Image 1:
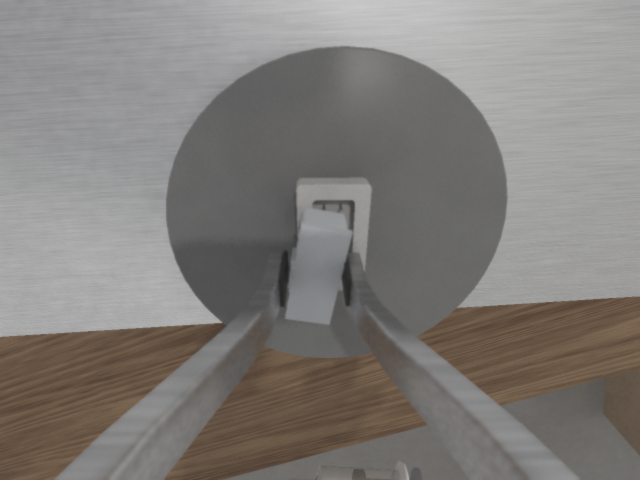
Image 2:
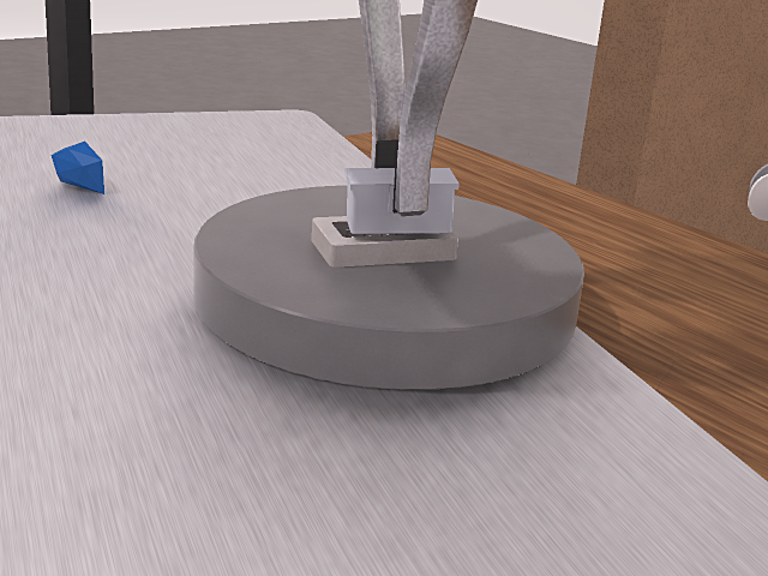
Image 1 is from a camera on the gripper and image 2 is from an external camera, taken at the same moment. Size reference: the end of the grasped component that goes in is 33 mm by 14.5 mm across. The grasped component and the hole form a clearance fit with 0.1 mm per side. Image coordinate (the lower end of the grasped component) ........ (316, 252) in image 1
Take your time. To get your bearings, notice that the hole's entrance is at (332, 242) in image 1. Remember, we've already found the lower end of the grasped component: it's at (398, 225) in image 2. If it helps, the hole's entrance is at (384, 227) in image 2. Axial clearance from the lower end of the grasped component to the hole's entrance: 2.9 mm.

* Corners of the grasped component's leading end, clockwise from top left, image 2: (345, 217), (443, 216), (452, 233), (351, 234)
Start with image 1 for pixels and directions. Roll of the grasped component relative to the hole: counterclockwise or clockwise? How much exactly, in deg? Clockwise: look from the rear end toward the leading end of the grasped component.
10° clockwise
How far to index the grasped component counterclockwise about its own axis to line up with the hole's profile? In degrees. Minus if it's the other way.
10
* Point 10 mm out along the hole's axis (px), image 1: (335, 257)
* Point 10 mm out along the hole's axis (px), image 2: (387, 198)
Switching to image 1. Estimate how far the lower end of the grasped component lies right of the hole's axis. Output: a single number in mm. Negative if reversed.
-6.4
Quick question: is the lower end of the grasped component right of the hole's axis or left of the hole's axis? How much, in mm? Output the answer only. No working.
6.4 mm left
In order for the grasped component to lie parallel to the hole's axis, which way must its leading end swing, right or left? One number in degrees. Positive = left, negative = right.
1
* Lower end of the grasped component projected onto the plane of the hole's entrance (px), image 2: (397, 233)
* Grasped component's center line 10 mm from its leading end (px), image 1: (316, 267)
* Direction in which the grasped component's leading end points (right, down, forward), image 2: [-0.05, 0.90, 0.43]
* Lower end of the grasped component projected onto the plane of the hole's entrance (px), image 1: (315, 248)
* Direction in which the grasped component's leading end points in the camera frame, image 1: [-0.02, -0.44, 0.90]
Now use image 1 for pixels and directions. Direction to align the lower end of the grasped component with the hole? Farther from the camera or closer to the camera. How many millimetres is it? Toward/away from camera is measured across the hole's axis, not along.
1.7 mm closer
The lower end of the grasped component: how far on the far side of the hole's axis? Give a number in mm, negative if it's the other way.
1.7
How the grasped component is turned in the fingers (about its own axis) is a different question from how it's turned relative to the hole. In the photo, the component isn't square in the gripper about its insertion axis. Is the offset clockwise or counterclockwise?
Clockwise
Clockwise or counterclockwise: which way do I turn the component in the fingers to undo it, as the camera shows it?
counterclockwise
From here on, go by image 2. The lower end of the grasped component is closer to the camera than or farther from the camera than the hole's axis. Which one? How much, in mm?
4.9 mm closer
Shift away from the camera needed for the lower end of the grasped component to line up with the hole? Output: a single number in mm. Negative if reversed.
4.9
